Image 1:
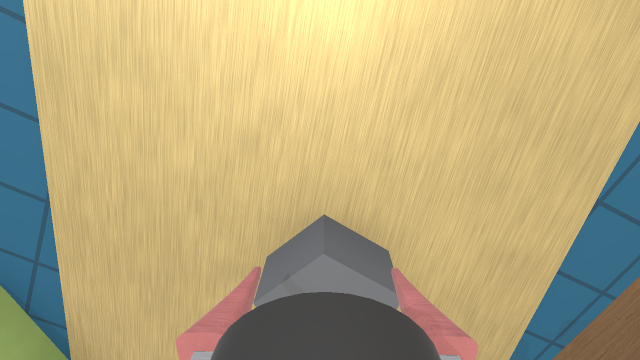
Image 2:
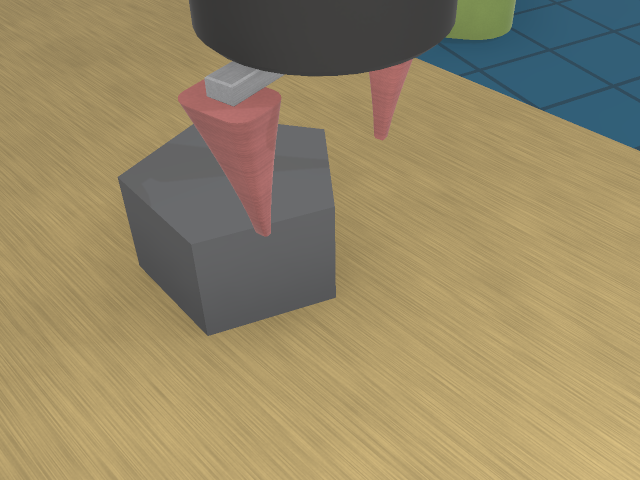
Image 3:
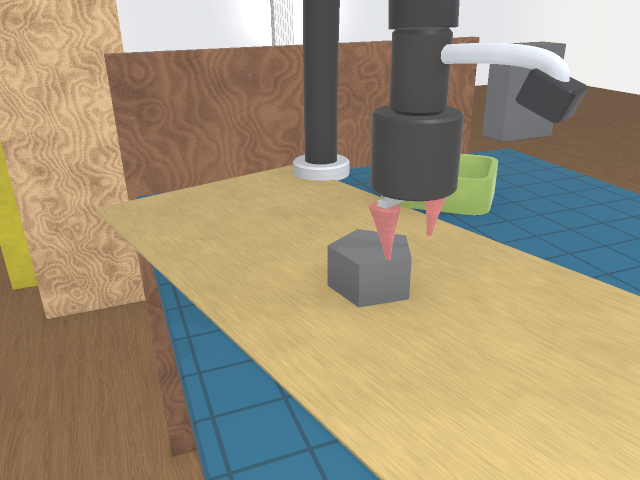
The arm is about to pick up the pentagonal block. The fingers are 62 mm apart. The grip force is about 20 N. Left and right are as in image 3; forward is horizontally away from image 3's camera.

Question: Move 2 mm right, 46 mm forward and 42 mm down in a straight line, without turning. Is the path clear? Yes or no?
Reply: No
